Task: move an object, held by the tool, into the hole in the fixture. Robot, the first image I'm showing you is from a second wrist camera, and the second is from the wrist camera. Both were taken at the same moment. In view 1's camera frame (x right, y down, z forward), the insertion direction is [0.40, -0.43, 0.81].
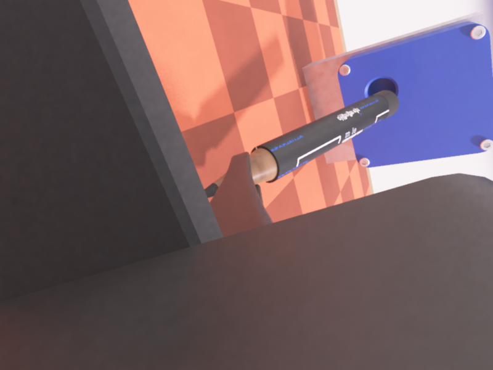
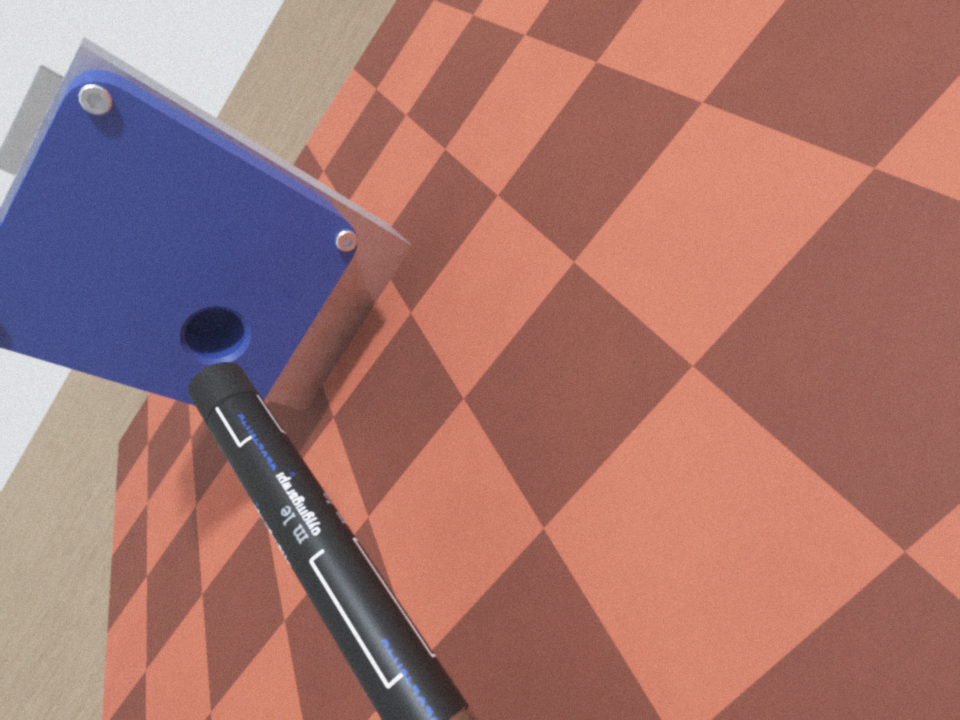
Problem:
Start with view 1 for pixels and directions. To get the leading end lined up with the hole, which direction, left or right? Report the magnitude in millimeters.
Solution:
4.6 mm left
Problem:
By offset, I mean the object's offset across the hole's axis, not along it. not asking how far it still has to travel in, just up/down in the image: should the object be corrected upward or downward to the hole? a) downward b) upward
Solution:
a
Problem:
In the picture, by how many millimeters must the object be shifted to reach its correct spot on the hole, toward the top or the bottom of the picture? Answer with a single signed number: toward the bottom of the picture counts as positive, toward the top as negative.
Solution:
+1.1 mm
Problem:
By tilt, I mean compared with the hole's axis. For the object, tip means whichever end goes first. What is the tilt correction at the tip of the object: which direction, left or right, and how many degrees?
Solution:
Left, 21°
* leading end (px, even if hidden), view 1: (386, 103)
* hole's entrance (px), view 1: (381, 92)
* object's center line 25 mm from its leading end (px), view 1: (365, 113)
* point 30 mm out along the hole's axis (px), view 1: (377, 103)
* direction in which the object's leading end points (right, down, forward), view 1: [0.70, -0.37, 0.61]
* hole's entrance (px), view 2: (216, 336)
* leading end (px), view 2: (215, 380)
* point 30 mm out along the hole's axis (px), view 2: (230, 384)
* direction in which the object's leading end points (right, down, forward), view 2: [-0.62, -0.64, 0.46]
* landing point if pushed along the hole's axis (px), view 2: (202, 329)
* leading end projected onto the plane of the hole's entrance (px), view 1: (389, 91)
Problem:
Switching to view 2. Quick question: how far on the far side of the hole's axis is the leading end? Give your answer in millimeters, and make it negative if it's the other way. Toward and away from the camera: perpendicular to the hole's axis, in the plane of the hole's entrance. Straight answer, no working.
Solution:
-3.4
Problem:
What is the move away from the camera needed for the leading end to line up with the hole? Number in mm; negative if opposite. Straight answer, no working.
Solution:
+3.4
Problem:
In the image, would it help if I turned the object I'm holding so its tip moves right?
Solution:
Yes
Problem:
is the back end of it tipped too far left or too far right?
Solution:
right
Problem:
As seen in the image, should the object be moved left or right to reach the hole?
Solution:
Right
